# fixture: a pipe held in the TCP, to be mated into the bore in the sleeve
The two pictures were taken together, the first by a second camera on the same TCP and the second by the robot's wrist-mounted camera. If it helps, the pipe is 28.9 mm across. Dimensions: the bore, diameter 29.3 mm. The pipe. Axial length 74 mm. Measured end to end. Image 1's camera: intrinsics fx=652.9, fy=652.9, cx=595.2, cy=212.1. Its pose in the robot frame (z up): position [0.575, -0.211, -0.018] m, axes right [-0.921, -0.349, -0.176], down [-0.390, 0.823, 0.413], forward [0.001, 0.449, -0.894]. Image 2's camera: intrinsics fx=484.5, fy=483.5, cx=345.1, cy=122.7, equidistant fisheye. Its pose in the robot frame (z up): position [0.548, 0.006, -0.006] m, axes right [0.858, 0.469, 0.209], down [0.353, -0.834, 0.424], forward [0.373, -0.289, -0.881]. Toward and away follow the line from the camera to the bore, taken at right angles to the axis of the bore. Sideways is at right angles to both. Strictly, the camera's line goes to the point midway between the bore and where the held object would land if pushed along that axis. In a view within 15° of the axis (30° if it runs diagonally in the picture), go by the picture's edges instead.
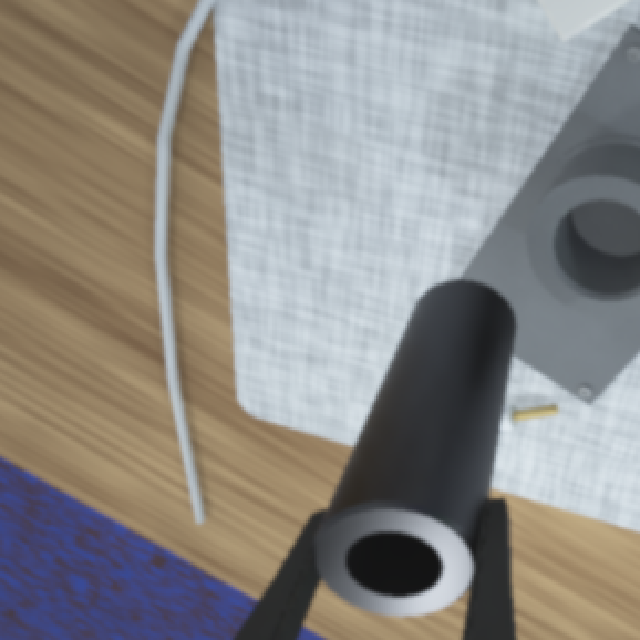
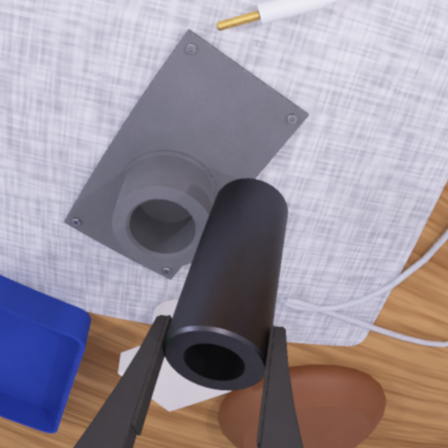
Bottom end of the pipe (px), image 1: [464, 324]
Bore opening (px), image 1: [604, 251]
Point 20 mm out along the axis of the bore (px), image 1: [591, 289]
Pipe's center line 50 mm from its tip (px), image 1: [424, 462]
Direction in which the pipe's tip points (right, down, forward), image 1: [-0.02, -0.41, 0.91]
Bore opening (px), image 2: [162, 229]
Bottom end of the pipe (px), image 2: [251, 210]
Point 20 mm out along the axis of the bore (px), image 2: [157, 260]
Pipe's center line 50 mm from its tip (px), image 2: [228, 302]
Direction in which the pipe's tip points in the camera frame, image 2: [-0.02, -0.41, 0.91]
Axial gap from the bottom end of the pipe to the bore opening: 12.3 mm
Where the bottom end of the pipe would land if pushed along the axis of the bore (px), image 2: [249, 192]
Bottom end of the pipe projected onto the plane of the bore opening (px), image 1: [479, 300]

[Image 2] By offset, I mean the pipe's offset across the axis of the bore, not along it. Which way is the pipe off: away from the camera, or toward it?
toward

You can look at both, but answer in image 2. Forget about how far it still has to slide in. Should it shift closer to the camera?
No

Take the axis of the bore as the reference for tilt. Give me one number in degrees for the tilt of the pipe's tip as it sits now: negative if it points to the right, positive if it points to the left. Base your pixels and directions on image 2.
-11°

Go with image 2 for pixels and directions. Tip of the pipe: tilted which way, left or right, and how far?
11° to the right

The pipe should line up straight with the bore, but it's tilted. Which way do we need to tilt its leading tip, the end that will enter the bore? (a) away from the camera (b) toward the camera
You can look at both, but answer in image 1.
b

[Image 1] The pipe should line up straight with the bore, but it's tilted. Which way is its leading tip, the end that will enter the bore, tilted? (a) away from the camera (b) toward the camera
a
